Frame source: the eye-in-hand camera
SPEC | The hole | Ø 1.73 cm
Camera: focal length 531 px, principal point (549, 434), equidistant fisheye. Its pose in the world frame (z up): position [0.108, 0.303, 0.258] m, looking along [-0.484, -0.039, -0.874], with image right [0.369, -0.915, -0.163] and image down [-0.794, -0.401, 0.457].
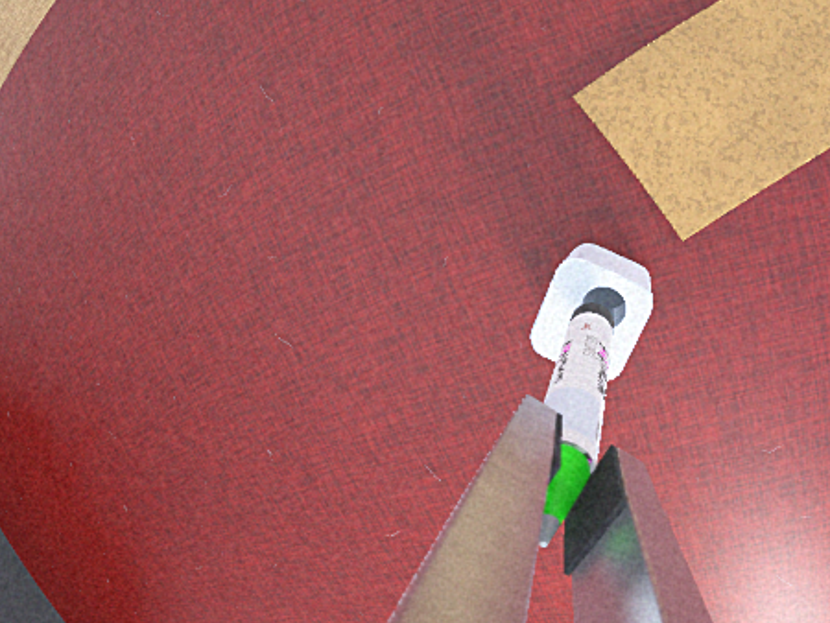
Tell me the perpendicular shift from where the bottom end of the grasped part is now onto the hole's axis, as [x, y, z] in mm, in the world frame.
[5.1, -2.0, 0.0]
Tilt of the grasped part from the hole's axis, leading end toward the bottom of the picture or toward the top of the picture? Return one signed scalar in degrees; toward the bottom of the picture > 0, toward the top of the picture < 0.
-7
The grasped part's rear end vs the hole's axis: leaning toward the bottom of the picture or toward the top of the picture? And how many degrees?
Down, 7°
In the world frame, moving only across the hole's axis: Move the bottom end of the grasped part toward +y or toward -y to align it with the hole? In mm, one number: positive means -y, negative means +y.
2
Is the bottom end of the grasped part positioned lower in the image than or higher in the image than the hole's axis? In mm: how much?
Lower, 4 mm
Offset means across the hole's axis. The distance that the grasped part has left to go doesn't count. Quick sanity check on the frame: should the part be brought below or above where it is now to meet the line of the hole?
Above
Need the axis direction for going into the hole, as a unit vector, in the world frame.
[0.00, 0.00, -1.00]
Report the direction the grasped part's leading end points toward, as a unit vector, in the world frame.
[0.11, 0.05, -0.99]
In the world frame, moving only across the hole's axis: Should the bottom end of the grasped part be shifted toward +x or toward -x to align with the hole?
+x
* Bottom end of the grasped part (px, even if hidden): (592, 322)
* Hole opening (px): (603, 308)
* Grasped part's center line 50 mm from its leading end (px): (578, 386)
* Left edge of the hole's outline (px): (581, 307)
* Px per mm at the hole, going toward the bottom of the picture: 2.5
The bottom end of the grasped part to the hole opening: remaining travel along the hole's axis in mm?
Unclear when looking along the axis: about 0 to 18 mm. A side view would help.
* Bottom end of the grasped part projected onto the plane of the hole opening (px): (593, 317)
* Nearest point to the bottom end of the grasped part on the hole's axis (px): (602, 312)
